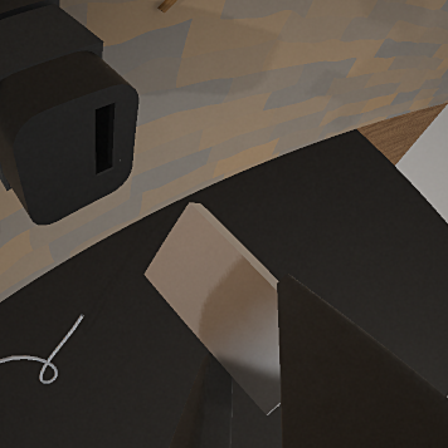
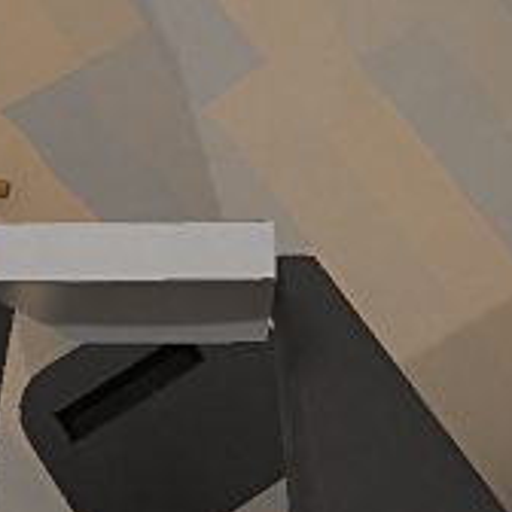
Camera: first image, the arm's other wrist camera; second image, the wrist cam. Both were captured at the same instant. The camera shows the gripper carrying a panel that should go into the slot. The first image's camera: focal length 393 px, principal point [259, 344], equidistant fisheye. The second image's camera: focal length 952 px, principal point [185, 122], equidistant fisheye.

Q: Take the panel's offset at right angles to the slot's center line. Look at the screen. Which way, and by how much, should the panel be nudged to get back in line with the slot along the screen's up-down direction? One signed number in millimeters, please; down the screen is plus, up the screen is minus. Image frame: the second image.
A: +4 mm
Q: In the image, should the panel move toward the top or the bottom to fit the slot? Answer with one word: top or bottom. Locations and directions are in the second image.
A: bottom
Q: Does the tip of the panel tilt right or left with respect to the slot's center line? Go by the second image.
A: right
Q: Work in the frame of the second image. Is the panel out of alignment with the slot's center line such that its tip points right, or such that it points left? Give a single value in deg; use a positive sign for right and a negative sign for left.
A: 5
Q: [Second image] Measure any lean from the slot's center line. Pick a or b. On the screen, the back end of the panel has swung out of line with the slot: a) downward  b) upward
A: a
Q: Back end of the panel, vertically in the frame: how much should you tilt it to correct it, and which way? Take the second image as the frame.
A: 4°, up
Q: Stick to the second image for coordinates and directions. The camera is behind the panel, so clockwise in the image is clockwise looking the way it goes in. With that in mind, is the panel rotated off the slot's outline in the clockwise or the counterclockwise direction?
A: It's rotated off in the clockwise direction.
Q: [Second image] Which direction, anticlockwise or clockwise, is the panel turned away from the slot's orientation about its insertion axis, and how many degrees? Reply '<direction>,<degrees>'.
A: clockwise,33
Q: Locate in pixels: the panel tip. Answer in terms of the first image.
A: [170, 239]
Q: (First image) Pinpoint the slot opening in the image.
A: [105, 141]
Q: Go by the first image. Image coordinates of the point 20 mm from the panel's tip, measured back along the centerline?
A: [213, 286]
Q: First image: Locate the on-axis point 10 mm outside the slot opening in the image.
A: [121, 159]
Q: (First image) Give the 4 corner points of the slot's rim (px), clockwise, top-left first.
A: [96, 110], [116, 103], [113, 167], [97, 175]
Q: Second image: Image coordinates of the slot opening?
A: [130, 385]
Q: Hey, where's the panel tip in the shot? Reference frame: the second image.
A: [171, 324]
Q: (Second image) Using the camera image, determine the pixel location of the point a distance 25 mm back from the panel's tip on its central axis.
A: [153, 300]
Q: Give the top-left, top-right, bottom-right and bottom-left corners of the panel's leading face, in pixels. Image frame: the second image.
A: [77, 306], [265, 304], [266, 341], [77, 342]
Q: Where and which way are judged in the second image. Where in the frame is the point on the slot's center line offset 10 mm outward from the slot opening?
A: [127, 378]
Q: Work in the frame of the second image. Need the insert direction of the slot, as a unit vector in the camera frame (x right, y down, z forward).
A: [-0.01, 0.38, 0.92]
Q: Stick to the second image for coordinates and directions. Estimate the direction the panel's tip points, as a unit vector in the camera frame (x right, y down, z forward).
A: [0.07, 0.32, 0.95]
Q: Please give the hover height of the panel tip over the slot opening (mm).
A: 39
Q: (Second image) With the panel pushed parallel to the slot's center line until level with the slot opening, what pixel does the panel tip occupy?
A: [171, 362]
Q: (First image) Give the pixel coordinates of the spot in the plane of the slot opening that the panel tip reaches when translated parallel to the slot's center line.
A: [104, 160]
